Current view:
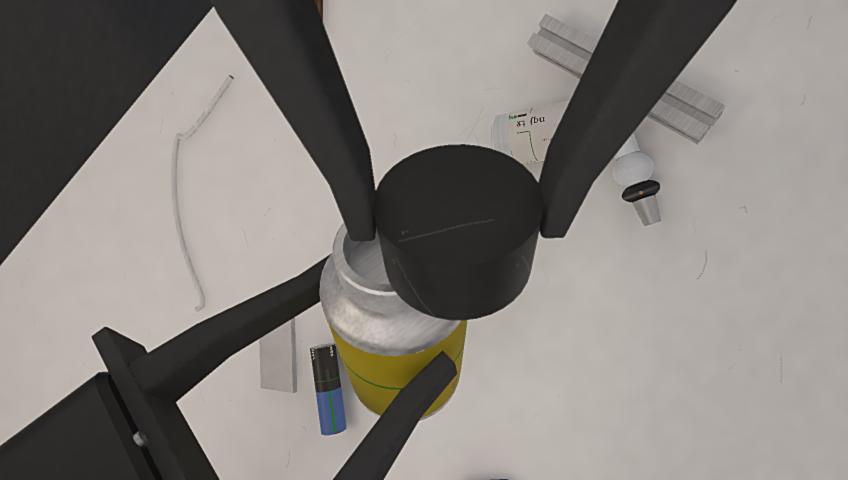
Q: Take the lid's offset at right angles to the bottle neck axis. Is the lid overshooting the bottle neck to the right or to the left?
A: right
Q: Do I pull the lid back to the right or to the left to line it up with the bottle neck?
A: left
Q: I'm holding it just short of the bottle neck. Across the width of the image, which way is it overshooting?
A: To the right.
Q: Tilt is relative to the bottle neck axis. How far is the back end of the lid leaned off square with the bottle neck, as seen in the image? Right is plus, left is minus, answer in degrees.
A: -3°
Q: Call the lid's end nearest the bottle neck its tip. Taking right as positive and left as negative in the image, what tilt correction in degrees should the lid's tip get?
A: -3°
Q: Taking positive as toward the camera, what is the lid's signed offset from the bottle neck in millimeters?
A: +9.2 mm
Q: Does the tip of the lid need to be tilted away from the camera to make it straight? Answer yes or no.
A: yes
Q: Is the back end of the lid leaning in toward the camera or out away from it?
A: away
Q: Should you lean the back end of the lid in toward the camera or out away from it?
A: toward
